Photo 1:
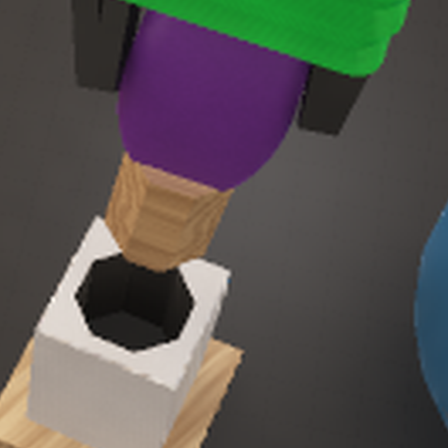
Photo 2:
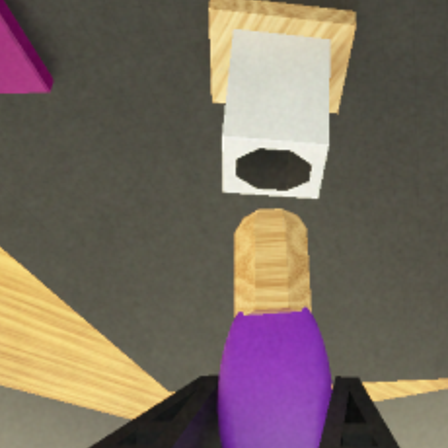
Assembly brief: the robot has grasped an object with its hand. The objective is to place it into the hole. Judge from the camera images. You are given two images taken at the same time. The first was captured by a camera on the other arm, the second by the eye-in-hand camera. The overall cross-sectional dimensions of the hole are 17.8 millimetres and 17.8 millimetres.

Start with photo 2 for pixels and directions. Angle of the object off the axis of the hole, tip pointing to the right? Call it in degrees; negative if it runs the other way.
-4
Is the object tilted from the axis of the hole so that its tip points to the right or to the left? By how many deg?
left, 4°
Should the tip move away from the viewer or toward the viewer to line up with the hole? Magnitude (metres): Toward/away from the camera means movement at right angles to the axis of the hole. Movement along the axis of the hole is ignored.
away, 0.0027 m
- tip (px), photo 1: (154, 234)
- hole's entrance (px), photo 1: (135, 299)
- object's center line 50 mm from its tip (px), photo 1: (233, 24)
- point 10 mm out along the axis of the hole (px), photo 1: (142, 267)
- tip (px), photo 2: (271, 222)
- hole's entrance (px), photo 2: (273, 170)
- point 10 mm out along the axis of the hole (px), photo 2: (271, 206)
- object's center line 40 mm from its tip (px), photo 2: (276, 400)
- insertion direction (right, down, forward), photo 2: [-0.03, -0.86, 0.50]
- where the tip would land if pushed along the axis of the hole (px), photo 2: (274, 164)
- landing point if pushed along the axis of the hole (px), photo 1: (142, 286)
